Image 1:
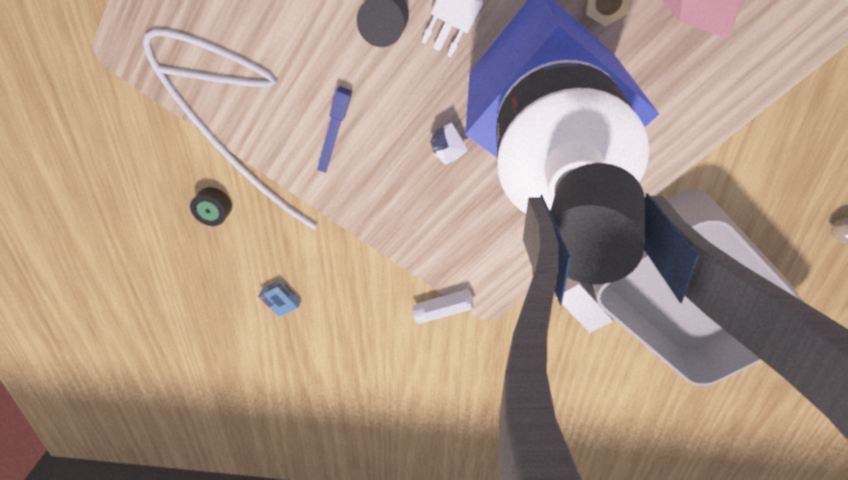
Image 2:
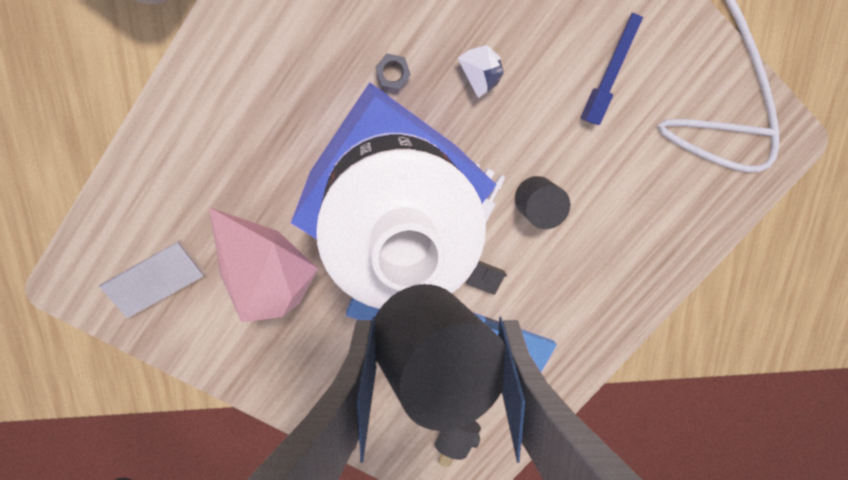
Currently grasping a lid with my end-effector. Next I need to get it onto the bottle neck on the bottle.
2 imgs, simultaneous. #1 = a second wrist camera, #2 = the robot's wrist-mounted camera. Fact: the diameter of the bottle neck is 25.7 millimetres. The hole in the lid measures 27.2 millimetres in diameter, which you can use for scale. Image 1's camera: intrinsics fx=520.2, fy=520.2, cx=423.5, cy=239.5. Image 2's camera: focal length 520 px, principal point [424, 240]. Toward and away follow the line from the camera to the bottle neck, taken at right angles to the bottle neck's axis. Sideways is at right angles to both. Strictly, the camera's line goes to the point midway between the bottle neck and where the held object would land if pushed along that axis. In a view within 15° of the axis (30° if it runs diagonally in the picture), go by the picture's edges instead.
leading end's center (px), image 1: [598, 200]
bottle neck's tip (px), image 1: [579, 188]
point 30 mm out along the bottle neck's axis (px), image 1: [592, 228]
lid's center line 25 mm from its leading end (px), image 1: [592, 241]
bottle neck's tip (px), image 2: [408, 258]
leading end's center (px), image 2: [418, 330]
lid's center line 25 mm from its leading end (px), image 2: [451, 372]
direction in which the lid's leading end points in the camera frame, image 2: [-0.36, -0.28, 0.89]
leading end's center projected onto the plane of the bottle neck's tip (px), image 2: [409, 288]
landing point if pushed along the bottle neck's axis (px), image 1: [584, 163]
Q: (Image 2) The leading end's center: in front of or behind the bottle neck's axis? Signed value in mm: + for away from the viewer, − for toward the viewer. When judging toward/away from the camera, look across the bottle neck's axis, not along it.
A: +11.3
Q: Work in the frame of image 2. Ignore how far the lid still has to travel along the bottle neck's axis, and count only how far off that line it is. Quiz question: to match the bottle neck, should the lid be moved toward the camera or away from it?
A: Toward it
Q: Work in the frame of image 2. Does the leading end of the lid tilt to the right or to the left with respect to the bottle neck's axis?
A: left
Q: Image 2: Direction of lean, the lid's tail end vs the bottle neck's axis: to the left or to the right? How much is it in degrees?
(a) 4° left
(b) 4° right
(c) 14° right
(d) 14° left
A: c
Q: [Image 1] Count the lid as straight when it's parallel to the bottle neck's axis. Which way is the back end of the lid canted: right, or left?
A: It's canted left.
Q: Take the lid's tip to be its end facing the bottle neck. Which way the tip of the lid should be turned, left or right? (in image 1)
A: It should be turned to the left.
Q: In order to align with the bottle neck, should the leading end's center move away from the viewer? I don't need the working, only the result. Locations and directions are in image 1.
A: yes
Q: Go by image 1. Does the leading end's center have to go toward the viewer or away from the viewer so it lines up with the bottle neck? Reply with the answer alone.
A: away
